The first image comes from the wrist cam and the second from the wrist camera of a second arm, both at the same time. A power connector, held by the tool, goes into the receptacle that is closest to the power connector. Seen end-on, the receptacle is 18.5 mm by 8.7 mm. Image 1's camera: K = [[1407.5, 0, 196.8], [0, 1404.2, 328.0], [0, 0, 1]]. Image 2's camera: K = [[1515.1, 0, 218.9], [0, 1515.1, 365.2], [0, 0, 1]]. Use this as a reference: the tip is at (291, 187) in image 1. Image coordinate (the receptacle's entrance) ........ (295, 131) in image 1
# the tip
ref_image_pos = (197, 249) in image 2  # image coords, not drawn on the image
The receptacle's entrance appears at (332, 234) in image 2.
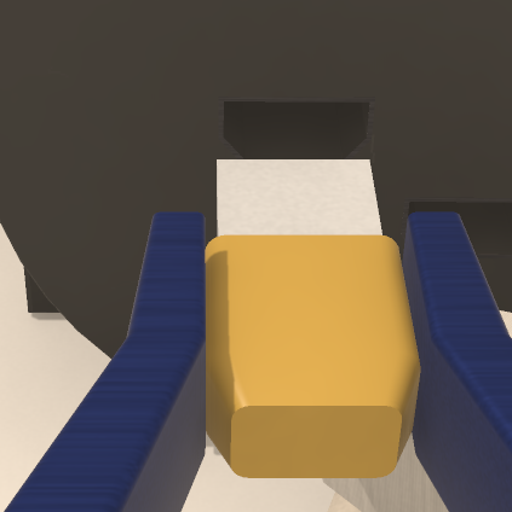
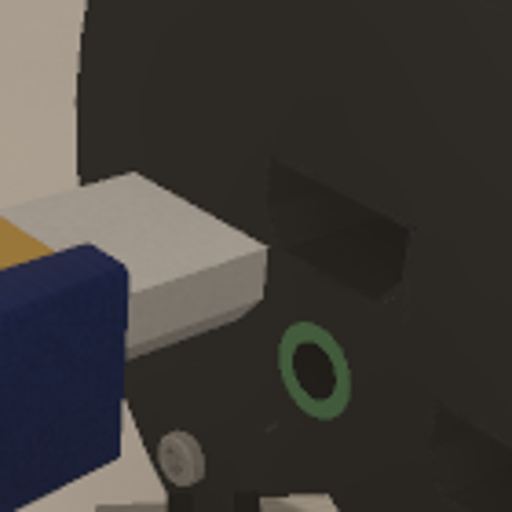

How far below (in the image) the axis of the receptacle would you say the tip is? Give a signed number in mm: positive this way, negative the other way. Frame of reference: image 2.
-2.4

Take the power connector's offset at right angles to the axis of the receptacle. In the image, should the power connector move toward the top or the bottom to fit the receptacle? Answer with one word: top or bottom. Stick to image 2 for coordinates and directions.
bottom

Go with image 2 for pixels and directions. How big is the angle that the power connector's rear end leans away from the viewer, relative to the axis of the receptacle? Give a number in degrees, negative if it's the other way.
0

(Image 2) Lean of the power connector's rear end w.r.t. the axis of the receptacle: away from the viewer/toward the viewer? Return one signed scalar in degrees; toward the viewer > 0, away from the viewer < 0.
0

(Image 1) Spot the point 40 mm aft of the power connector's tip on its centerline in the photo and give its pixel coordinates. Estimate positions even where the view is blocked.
(312, 419)

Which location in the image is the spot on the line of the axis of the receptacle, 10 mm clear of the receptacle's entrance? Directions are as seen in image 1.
(299, 174)

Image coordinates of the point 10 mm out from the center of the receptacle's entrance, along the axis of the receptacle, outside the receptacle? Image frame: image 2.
(254, 259)

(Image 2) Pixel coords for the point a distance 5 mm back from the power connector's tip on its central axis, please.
(153, 263)

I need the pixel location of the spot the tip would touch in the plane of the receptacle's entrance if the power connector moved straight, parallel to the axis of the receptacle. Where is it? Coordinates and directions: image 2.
(325, 209)

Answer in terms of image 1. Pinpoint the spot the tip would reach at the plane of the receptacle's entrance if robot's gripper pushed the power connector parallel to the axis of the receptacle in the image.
(286, 117)
